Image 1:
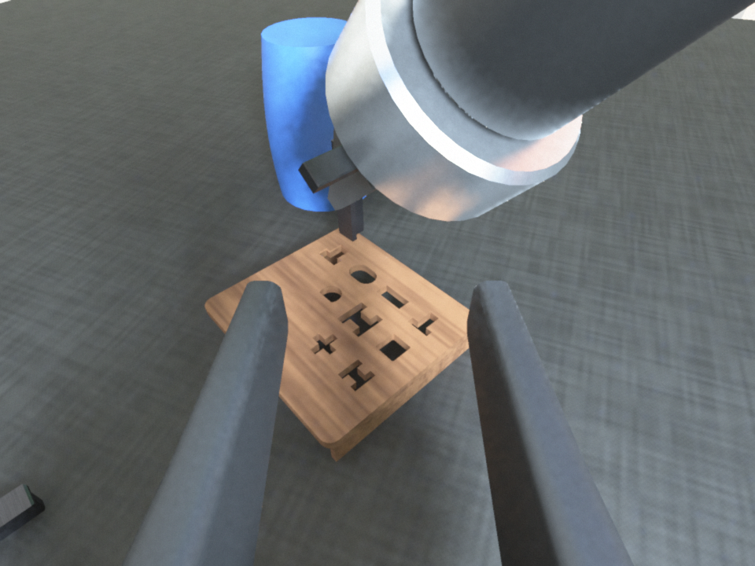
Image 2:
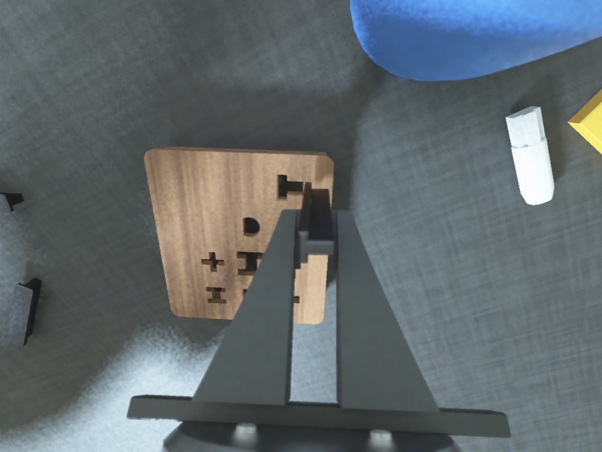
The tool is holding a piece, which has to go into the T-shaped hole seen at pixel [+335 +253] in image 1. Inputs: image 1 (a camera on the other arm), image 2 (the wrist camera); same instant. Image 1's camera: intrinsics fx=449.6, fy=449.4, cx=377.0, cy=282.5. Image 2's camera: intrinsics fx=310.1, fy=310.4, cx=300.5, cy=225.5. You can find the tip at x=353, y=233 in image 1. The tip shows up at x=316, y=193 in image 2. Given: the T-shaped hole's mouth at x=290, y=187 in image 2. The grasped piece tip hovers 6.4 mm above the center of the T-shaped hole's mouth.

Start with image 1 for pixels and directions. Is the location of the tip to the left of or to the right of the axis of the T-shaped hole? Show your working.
Tip at x=353, y=233, T-shaped hole at x=335, y=253
Gap along the axis ≈ 6.4 mm
Pushed straight in, it lands at x=354, y=242
Its miss has a component of 19.1 px to the right
Scale that way ≈ 1.83 px/mm
Offset = 19.1 / 1.83 = 10.4 mm
So: right

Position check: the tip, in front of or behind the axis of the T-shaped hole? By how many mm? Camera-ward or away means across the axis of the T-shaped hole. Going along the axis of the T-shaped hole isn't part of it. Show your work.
Image 1: tip at x=353, y=233, T-shaped hole at x=335, y=253
Image 2: tip at x=316, y=193, T-shaped hole at x=290, y=187
Let g be the gap along the axis, d the offset away from image 1's camera, and s the offset to the right in image 1
s ≈ 10.4 mm
In image 1 it looks 9.6 mm out along the axis: 0.76 g + 0.65 d - 0.02 s = 9.6
In image 2 it looks -1.0 mm out along the axis: 0.3 g - 0.88 d + 0.36 s = -1.0
Solving: g = 6.4 mm, d = 7.6 mm
So: 7.6 mm behind
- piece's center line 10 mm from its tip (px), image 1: x=352, y=218
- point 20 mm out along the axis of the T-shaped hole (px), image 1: x=332, y=223
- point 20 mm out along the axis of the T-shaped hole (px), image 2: x=286, y=201
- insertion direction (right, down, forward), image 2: [0.05, -0.41, 0.91]
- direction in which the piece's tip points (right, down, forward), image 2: [0.05, -0.41, 0.91]
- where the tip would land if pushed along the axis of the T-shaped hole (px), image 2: x=316, y=189
